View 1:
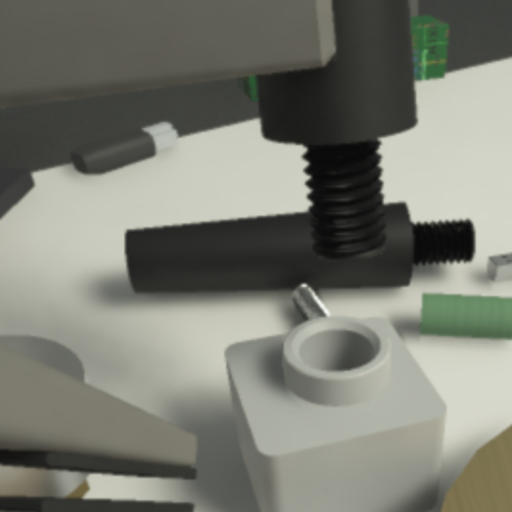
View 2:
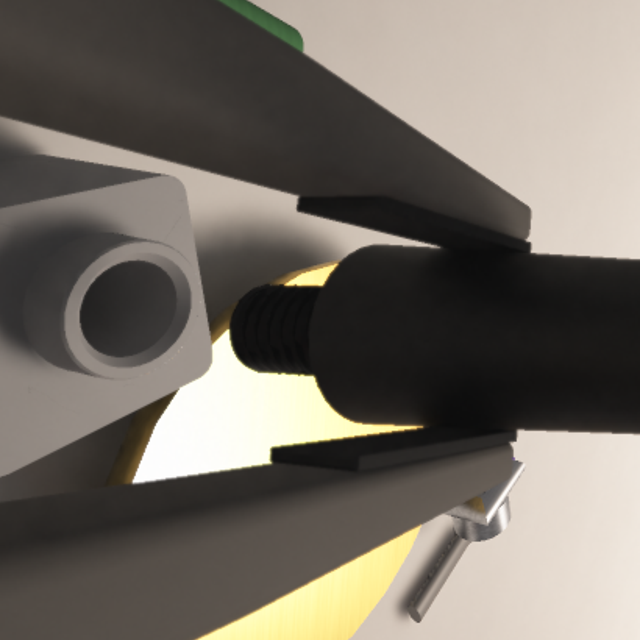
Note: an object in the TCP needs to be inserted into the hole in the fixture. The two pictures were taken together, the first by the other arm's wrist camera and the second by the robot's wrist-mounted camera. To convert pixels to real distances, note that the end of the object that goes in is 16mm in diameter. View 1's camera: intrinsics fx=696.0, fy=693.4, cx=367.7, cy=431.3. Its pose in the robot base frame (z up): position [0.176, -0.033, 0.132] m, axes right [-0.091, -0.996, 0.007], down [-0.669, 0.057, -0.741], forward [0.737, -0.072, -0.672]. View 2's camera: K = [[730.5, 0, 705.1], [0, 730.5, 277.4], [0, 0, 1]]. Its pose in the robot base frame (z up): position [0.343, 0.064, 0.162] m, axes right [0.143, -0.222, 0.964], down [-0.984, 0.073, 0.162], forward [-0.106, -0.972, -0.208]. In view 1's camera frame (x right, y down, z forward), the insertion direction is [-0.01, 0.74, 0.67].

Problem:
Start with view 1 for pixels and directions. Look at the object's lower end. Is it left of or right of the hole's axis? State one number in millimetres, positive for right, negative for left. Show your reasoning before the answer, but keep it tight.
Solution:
Tip at [350, 249], hole at [336, 344]
Gap along the axis ≈ 23.7 mm
Pushed straight in, it lands at [351, 342]
Its miss has a component of 14.8 px right
Scale that way ≈ 4.32 px/mm
Offset = 14.8 / 4.32 = 3.4 mm
Answer: 3.4
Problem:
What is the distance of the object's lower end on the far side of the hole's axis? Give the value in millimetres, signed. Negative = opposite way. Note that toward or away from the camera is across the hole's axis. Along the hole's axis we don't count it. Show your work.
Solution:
View 1: tip at [350, 249], hole at [336, 344]
View 2: tip at [266, 328], hole at [138, 310]
Let g be the gap along the axis, d the offset away from view 1's camera, and s the offset to the right in view 1
s ≈ 3.4 mm
In view 1 it looks 19.8 mm out along the axis: 0.82 g + 0.57 d - 0.01 s = 19.8
In view 2 it looks -1.6 mm across the axis (down is positive): -0.97 d - 0.26 s = -1.6
Solving: g = 23.7 mm, d = 0.7 mm
Answer: 0.7
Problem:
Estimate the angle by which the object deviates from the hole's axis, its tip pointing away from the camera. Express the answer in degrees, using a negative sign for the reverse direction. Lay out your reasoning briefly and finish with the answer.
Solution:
If it were straight, the object would be seen about 63° from end-on
It's seen about 71° from end-on
Its rear end leans 71 - 63 = 8° farther from the camera, so its tip points closer to the camera
Answer: -8
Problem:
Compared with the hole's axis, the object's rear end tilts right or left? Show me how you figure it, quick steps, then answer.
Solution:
Tip at [350, 249]
30 mm back along its center line: [336, 91]
If it were straight, that would be at [348, 96]
The difference has a component of 11.5 px left
At about 5.48 px/mm, that's 11.5 / 5.48 = 2.1 mm
Its rear end leans asin(2.1 / 30) = 4° that way, so its tip points right
Answer: left
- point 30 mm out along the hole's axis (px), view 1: [332, 222]
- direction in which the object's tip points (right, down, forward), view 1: [0.07, 0.83, 0.56]
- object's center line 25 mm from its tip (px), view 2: [386, 333]
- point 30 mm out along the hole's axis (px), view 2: [281, 340]
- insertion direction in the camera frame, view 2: [-0.96, -0.16, 0.21]
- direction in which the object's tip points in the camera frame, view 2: [-0.96, -0.02, 0.28]
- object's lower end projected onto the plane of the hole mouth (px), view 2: [157, 305]
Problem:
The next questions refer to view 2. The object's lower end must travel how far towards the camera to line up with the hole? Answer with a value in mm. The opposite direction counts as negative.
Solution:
3.1
